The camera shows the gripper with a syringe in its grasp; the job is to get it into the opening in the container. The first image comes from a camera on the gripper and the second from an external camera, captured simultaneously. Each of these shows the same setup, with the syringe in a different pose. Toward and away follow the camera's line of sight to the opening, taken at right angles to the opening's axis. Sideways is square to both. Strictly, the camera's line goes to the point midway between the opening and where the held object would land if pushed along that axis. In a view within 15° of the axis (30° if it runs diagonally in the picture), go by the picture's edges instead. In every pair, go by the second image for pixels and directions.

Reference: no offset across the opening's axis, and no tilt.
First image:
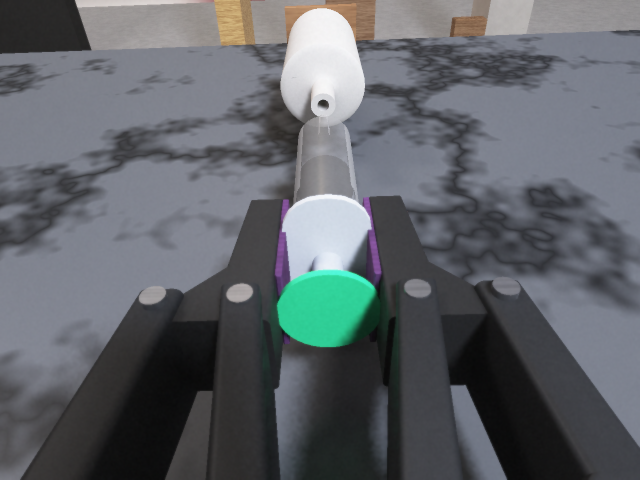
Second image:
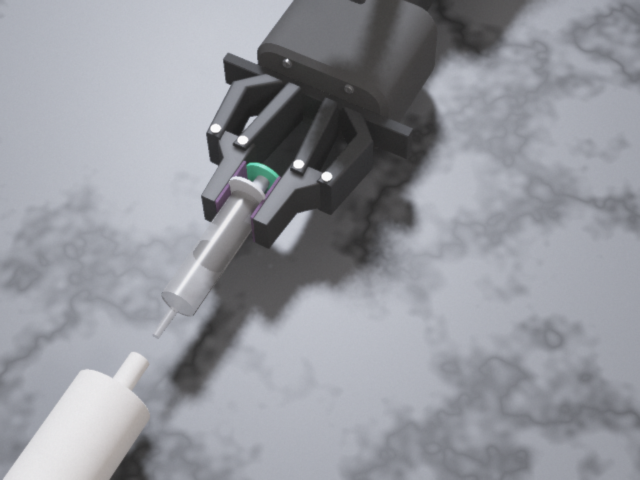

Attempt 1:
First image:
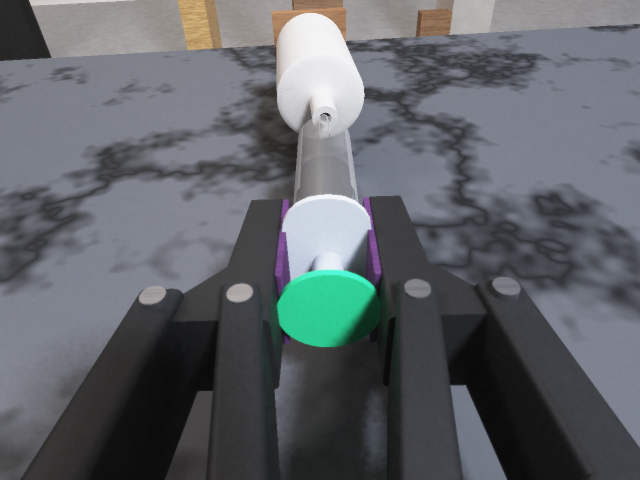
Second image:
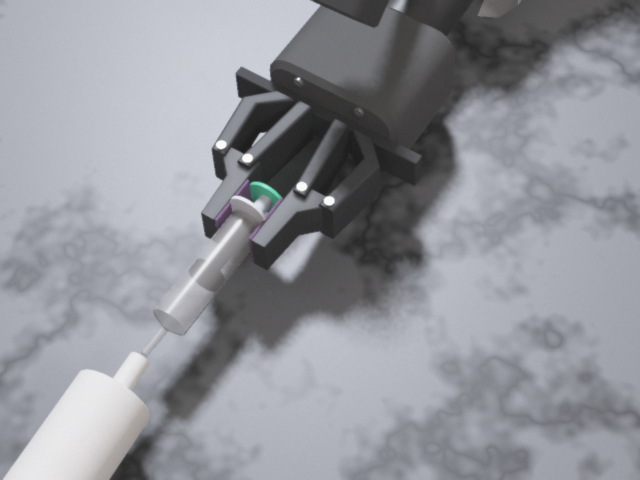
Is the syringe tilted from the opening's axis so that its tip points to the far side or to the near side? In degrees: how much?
Far side, 2°
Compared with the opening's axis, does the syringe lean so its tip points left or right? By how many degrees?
Left, 4°
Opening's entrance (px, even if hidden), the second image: (140, 358)
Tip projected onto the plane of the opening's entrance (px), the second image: (141, 358)

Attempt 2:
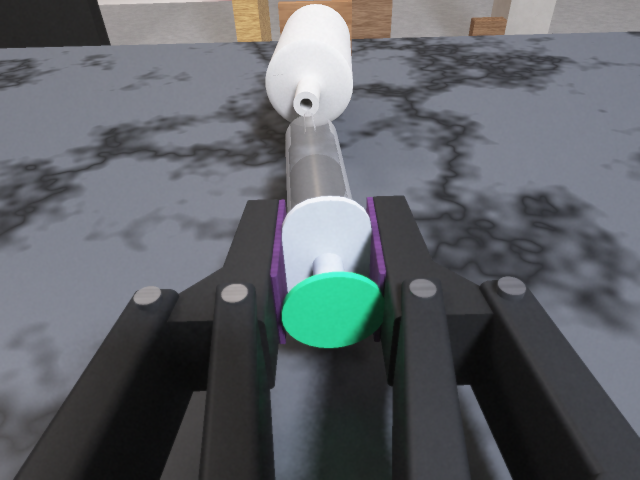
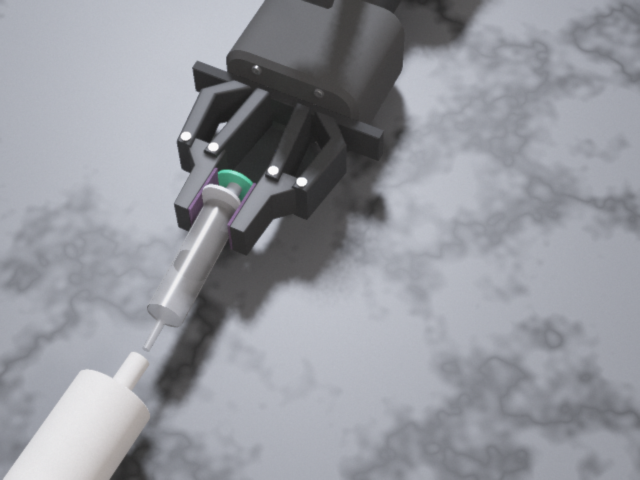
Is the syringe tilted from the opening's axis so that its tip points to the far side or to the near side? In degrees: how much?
Near side, 3°
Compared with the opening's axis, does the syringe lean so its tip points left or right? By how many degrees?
Right, 5°
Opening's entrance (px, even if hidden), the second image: (140, 358)
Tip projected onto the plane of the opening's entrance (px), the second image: (138, 360)

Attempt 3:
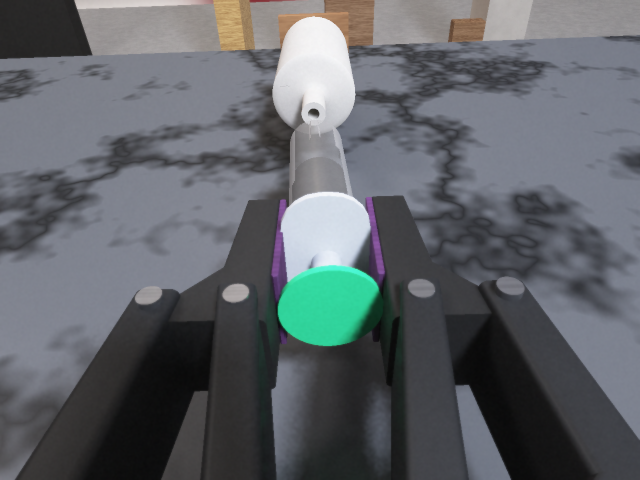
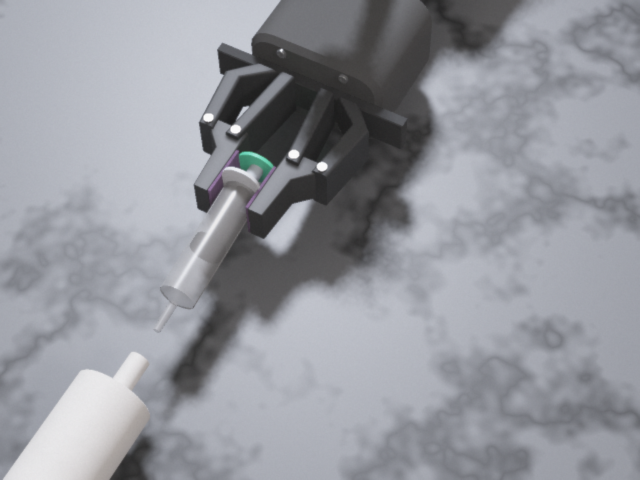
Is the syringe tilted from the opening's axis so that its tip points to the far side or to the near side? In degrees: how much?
0°
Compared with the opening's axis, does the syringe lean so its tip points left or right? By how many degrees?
Right, 3°
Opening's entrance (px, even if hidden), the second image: (140, 358)
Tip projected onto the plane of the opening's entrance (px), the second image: (138, 356)
